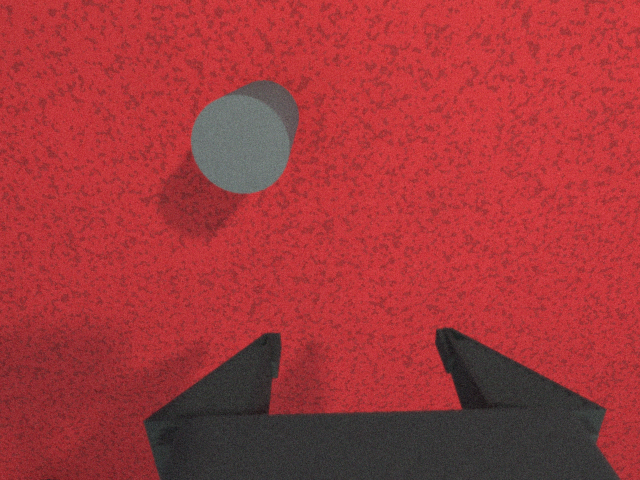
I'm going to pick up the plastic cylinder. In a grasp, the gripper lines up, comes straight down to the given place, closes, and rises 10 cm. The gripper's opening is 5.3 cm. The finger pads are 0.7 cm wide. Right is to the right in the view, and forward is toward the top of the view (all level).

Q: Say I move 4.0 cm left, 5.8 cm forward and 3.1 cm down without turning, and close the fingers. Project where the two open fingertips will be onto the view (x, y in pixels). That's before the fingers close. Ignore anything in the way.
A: (169, 151) and (318, 146)

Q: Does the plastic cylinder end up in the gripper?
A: Yes.

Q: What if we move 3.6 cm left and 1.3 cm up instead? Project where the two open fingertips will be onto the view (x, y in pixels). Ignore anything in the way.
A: (165, 366) and (332, 361)

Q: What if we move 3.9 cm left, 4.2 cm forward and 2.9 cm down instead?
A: (178, 196) and (322, 191)
